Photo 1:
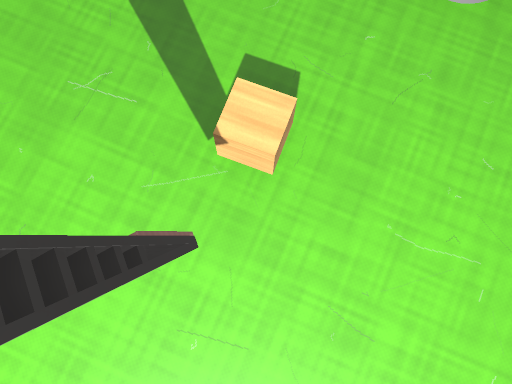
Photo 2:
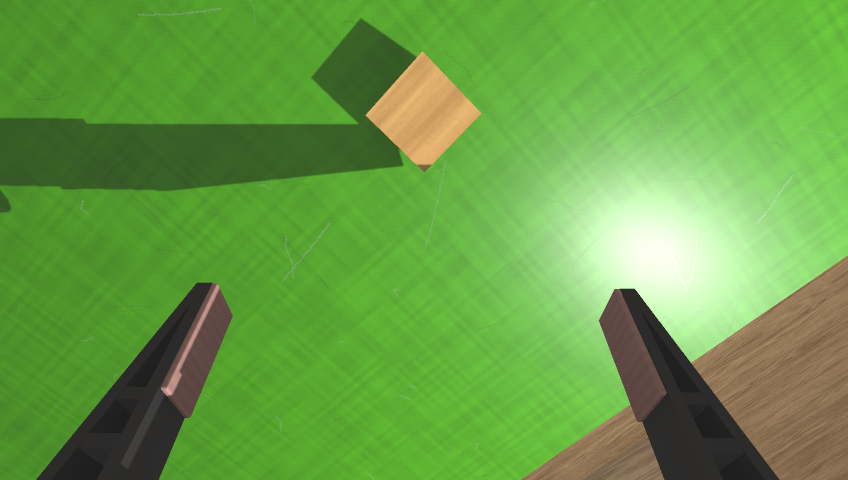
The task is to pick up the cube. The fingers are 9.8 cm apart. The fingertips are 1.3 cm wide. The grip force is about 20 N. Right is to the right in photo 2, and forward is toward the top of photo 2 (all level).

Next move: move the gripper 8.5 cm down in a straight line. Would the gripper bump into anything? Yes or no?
Yes
